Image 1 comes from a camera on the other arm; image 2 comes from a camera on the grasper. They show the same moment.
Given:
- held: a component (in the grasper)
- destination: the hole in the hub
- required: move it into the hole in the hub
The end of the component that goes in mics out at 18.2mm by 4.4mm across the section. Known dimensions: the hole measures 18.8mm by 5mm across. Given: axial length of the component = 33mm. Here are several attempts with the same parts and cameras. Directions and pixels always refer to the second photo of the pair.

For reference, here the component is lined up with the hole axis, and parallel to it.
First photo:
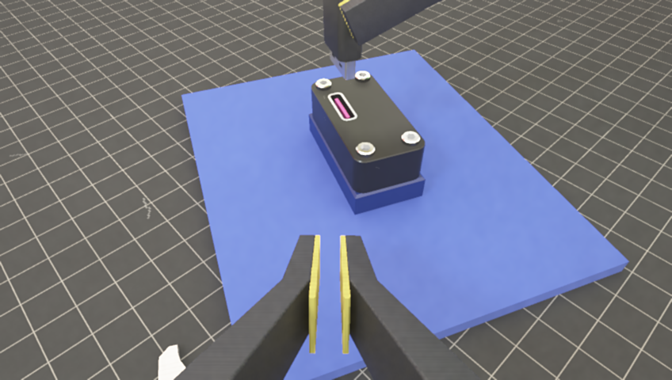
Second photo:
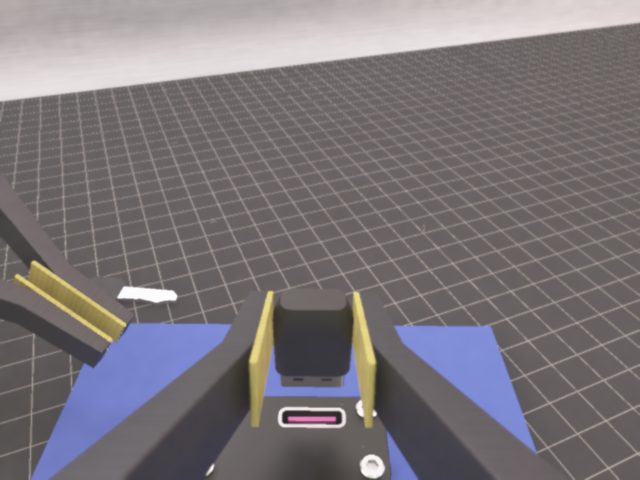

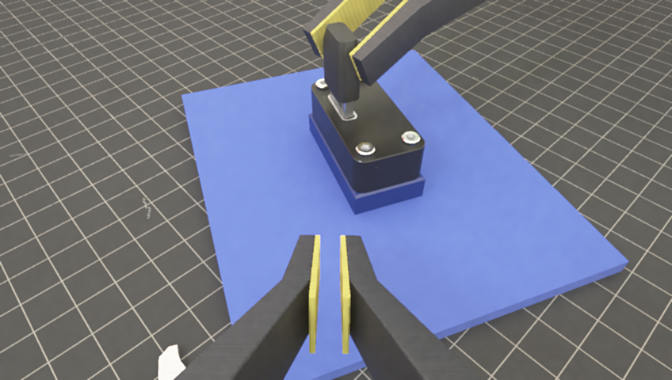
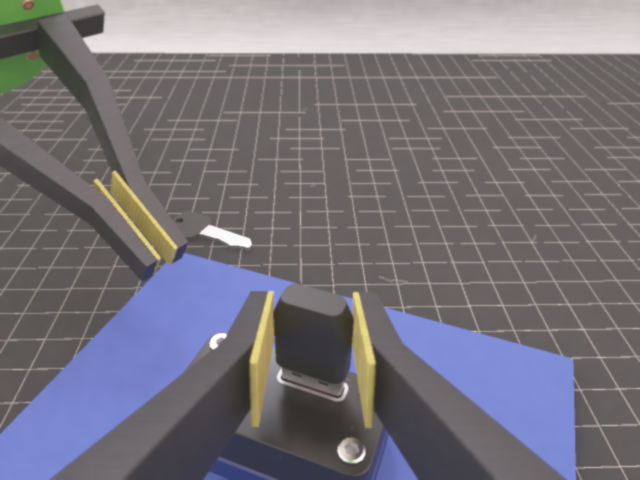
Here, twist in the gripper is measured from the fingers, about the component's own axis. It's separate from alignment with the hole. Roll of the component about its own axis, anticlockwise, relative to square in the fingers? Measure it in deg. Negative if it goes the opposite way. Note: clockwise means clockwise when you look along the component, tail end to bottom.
-21
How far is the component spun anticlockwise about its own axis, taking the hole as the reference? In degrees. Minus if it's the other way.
0
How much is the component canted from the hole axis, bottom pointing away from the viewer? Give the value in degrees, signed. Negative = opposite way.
0
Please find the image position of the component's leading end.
(312, 381)
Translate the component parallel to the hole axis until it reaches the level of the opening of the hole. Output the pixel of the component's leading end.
(312, 381)

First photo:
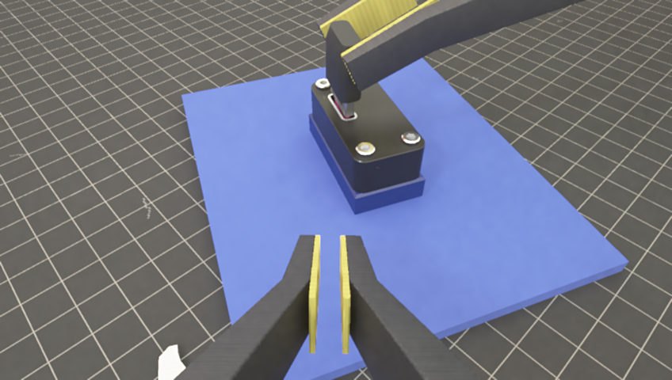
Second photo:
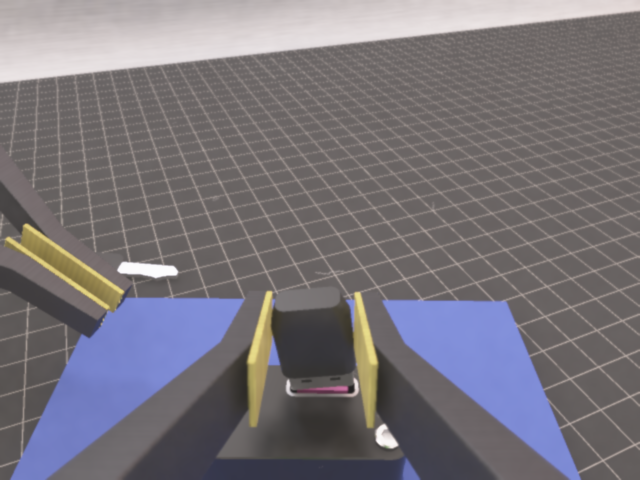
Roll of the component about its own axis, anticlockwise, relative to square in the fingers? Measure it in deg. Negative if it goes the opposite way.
0
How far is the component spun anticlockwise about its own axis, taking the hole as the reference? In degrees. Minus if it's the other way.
0
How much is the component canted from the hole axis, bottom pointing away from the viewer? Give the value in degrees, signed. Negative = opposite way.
-1
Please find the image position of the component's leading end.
(322, 381)
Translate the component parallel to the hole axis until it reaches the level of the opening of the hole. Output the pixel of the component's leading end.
(322, 386)

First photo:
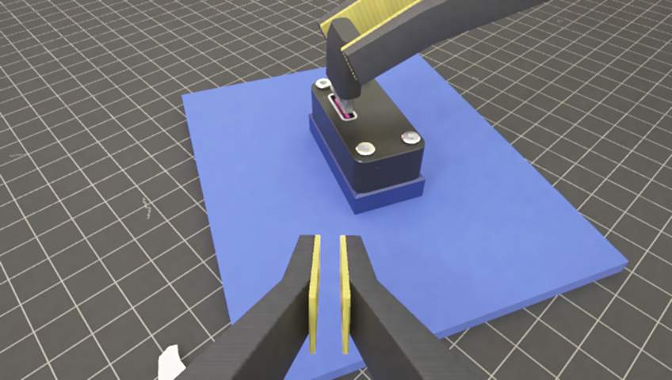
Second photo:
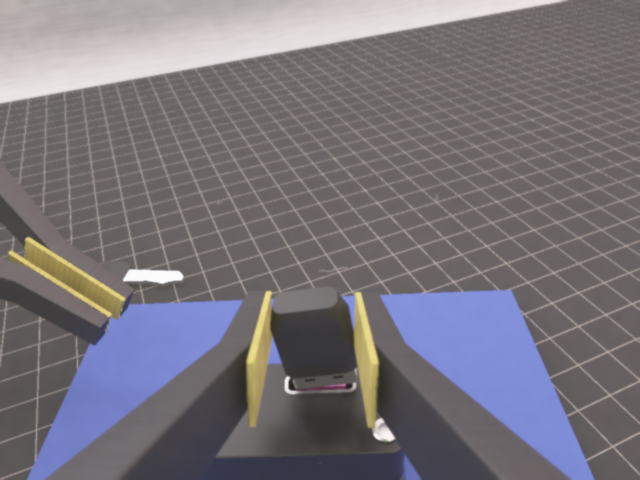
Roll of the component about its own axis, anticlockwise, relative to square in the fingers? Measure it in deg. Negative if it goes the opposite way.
0
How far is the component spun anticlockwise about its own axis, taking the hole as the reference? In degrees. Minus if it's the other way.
0
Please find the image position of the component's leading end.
(326, 380)
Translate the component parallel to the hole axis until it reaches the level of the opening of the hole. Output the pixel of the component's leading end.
(326, 384)

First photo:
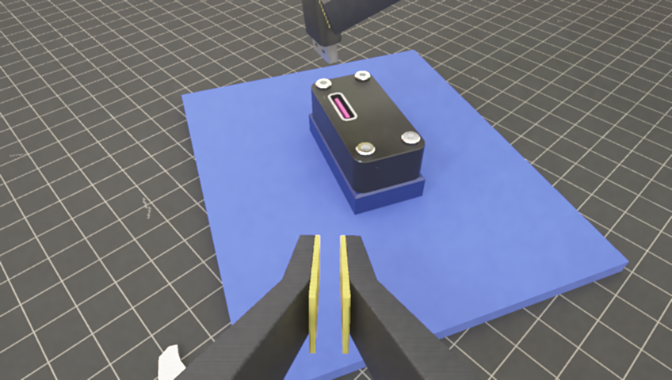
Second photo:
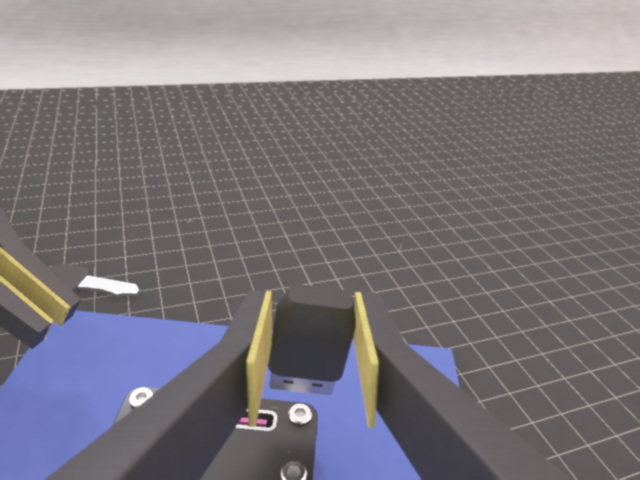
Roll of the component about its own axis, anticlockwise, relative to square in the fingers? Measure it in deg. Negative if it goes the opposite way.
0
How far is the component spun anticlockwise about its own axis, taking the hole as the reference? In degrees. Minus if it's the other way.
+4
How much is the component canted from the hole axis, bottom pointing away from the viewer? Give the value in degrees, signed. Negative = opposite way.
-3
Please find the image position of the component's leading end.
(300, 386)
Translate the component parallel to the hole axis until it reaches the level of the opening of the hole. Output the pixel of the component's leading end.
(297, 420)
